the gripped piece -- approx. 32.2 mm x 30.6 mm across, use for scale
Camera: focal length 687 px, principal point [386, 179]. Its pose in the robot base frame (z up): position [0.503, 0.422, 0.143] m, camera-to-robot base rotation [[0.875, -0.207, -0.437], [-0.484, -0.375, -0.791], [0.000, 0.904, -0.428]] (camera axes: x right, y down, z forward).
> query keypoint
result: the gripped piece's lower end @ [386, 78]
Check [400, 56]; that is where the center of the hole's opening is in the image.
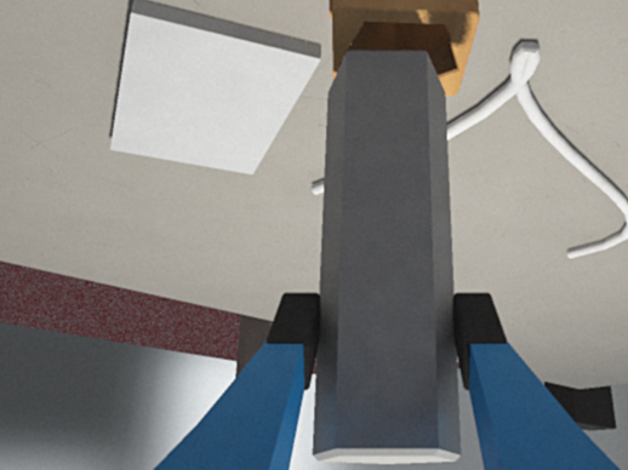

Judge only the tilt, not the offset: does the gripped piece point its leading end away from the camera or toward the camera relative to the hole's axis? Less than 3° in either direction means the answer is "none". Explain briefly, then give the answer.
If it were straight, the gripped piece would be seen about 56° from end-on
It's seen about 56° from end-on
Its tail end leans 56 - 56 = 0°
Answer: none

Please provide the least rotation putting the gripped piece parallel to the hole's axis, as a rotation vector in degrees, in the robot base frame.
[0, 0, 0]

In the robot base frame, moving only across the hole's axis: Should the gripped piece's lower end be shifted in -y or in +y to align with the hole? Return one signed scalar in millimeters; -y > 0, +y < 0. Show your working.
Move right ≈ 3.8 mm, along [0.88, -0.47, 0.00]
Move away from the camera ≈ -1.4 mm, along [-0.47, -0.88, 0.00]
y: 3.8 × -0.47 + -1.4 × -0.88 = -0.6 mm
Answer: +0.6

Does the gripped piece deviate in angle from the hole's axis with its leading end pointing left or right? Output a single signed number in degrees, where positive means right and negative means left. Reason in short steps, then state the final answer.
Leading end at [386, 78]
50 mm back along its center line: [386, 256]
If it were straight, that would be at [386, 256]
The difference has a component of 0.0 px left
At about 4.24 px/mm, that's 0.0 / 4.24 = 0.0 mm
Its tail end leans asin(0.0 / 50) = 0° that way
Answer: 0

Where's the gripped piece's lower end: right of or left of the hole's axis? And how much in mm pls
left, 3.8 mm

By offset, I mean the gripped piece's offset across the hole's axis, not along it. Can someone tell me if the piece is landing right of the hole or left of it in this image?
It's landing left of it.

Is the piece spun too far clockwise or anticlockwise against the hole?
anticlockwise

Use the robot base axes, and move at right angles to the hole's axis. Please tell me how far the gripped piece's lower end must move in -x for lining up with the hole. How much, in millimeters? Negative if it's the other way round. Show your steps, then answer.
Move right ≈ 3.8 mm, along [0.88, -0.47, 0.00]
Move away from the camera ≈ -1.4 mm, along [-0.47, -0.88, 0.00]
x: 3.8 × 0.88 + -1.4 × -0.47 = 4.0 mm
Answer: -4.0

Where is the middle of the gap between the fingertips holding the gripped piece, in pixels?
[386, 313]

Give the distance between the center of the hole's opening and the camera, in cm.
18.8 cm

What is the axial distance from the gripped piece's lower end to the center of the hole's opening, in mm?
5.9 mm

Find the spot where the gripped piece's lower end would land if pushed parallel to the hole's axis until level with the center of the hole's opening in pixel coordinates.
[386, 60]

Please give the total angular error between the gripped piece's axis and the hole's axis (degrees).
0°
